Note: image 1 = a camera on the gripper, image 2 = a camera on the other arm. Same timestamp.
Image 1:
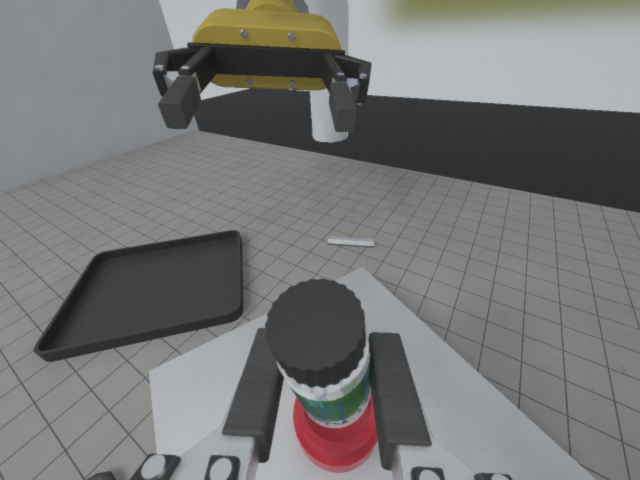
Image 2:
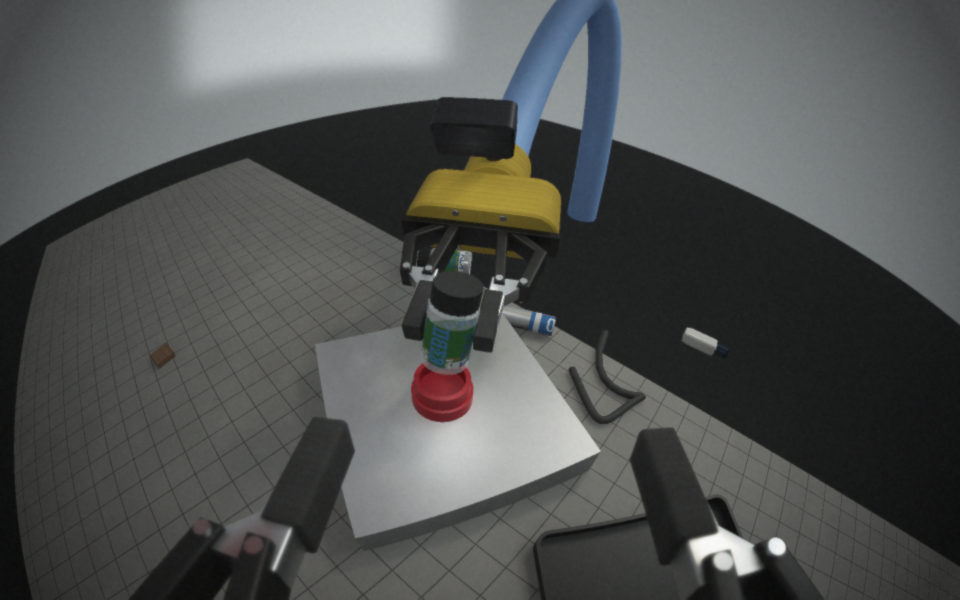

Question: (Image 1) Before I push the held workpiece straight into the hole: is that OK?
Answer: Not yet. Swing the held workpiece's tail end 6° to the right and 6° further from the camera, pivoting on its leading end. Shift the held workpiece 0.6 mm to the right and 0.7 mm further from the camera. Then guide it straight in.
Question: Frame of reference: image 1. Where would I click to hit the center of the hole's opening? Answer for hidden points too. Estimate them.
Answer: [336, 401]
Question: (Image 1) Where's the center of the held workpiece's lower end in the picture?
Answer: [334, 387]
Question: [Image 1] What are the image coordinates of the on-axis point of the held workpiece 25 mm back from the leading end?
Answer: [327, 363]
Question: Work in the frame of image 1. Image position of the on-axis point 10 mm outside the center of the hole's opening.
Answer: [336, 392]
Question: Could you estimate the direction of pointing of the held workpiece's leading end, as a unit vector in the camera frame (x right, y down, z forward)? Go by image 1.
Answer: [0.14, 0.72, 0.68]
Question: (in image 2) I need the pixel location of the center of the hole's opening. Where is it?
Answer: [442, 378]
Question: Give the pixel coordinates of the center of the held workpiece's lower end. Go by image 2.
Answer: [444, 360]
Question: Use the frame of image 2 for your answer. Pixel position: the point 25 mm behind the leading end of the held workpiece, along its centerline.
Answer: [449, 328]
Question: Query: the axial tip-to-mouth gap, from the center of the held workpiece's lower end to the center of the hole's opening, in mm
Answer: 16.0
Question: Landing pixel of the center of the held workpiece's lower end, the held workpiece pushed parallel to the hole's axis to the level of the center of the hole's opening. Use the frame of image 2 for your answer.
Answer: [443, 377]
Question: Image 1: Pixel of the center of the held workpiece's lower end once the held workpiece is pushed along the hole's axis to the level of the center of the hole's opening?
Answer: [335, 403]
